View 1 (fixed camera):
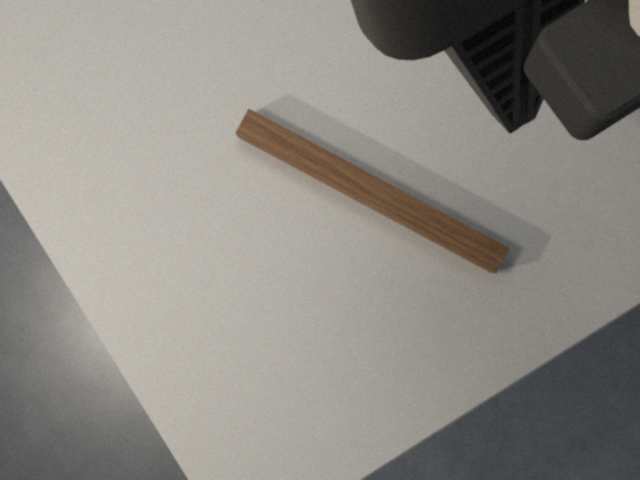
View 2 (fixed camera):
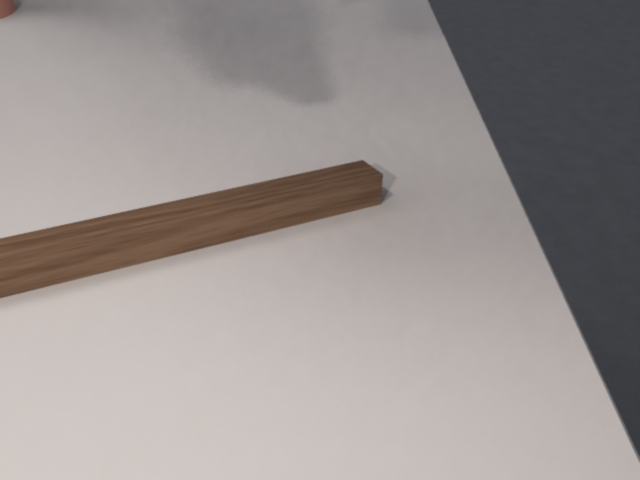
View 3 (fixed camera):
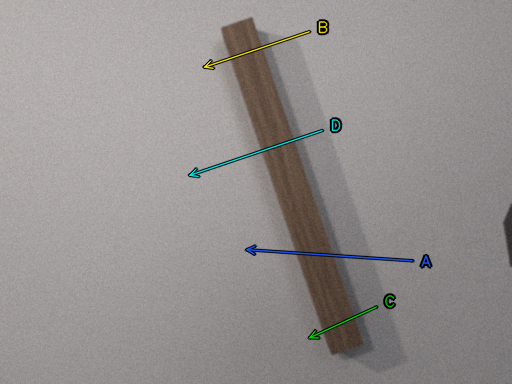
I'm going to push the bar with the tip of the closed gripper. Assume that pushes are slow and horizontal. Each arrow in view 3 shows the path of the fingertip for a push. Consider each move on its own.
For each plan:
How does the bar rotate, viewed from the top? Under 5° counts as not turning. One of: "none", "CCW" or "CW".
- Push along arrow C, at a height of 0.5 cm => CW
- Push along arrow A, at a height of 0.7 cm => CW
